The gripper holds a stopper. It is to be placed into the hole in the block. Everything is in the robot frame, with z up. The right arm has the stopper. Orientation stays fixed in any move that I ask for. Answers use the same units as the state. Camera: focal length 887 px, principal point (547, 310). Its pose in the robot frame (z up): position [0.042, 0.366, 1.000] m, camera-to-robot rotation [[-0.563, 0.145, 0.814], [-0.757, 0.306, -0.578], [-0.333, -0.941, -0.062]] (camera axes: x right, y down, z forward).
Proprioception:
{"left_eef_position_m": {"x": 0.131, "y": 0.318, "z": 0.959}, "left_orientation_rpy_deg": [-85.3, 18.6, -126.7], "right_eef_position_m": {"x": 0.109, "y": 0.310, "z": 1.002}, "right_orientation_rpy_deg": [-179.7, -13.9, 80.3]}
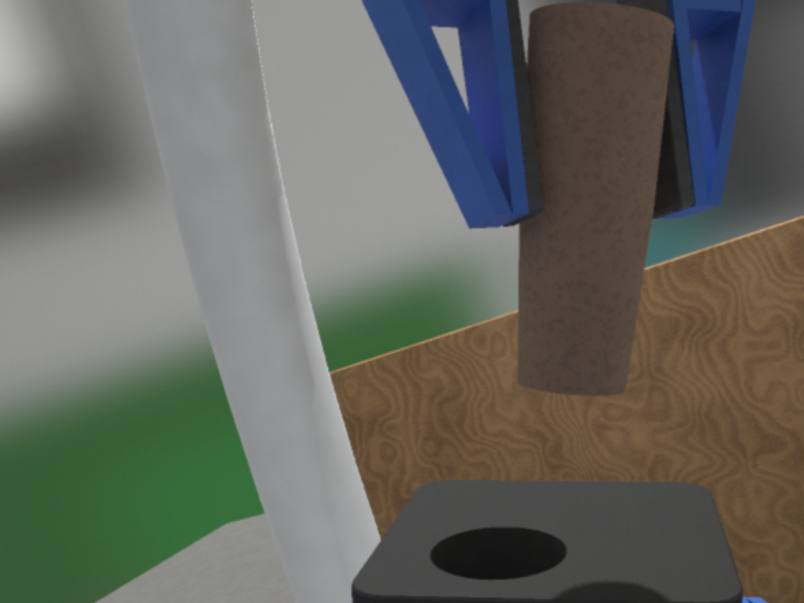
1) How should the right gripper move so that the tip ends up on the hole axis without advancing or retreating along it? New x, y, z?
{"x": 0.113, "y": 0.316, "z": 1.004}
